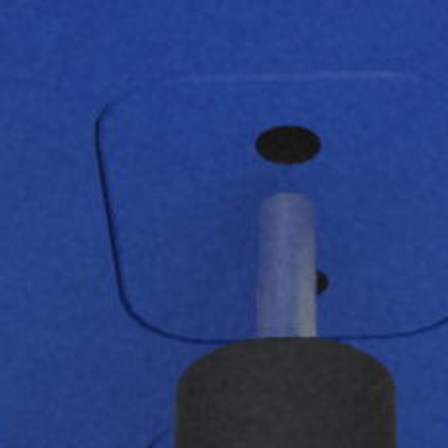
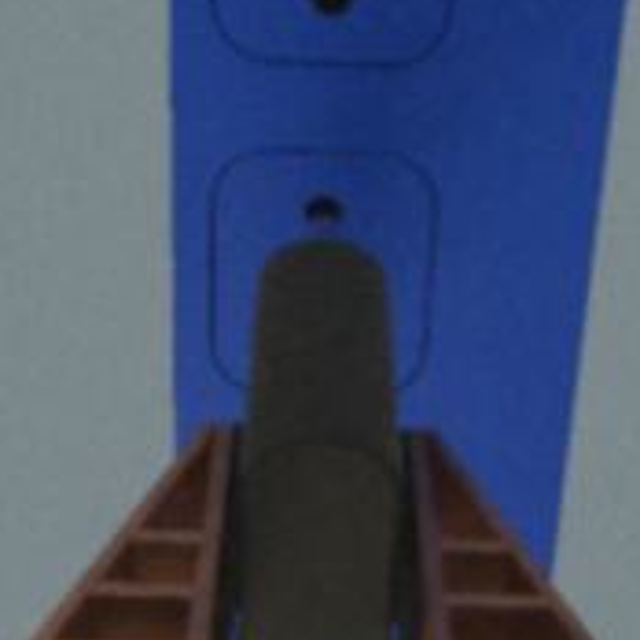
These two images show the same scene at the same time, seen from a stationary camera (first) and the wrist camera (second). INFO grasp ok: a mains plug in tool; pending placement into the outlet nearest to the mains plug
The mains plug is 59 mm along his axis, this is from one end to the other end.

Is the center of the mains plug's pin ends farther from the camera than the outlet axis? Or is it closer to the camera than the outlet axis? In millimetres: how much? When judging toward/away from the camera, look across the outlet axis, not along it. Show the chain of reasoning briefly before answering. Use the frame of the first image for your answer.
The first image: tip at [292, 274], outlet at [293, 216]
The second image: tip at [320, 294], outlet at [321, 278]
Let g be the gap along the axis, d the offset away from the first image's camera, and s the offset to the right in the first image
s ≈ 0.0 mm
In the first image it looks 4.6 mm out along the axis: 0.81 g + 0.58 d = 4.6
In the second image it looks 2.1 mm out along the axis: 0.45 g - 0.89 d - 0.05 s = 2.1
Solving: g = 5.4 mm, d = 0.4 mm
Answer: Farther, 0.4 mm
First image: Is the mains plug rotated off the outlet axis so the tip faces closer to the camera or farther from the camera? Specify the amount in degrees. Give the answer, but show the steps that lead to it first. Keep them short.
Tip at [292, 274]
10 mm back along its center line: [291, 382]
If it were straight, that would be at [292, 383]
The difference has a component of 0.3 px closer to the camera
At about 6.98 px/mm, that's 0.3 / 6.98 = 0.0 mm
Its back end leans asin(0.0 / 10) = 0° that way
Answer: 0°
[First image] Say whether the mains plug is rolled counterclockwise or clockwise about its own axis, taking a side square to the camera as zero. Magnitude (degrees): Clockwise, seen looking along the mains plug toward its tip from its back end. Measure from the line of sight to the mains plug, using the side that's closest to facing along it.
Counterclockwise, 3°
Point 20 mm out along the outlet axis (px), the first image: [292, 432]
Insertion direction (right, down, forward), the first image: [-0.07, -0.76, 0.65]
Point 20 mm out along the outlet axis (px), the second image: [319, 352]
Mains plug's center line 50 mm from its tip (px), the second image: [318, 521]
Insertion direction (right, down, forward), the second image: [0.01, -0.48, 0.88]
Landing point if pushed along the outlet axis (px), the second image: [321, 276]
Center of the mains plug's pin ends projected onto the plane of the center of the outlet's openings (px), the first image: [293, 219]
